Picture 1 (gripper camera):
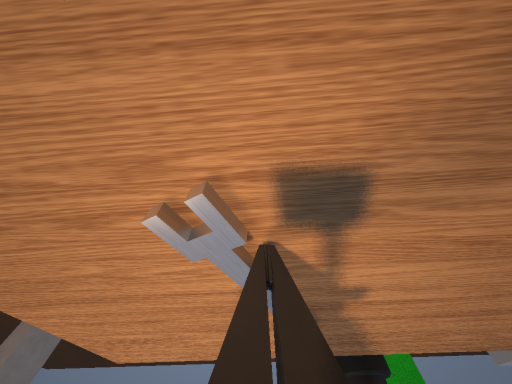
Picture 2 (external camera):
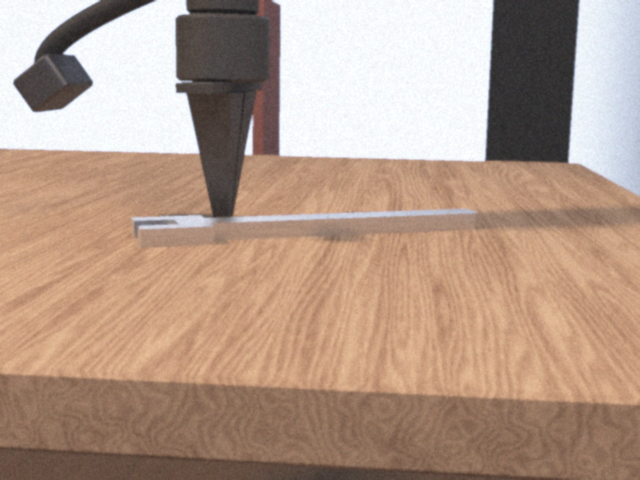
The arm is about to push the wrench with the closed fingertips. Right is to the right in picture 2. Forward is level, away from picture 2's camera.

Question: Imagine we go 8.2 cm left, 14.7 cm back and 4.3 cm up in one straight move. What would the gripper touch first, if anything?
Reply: The wrench
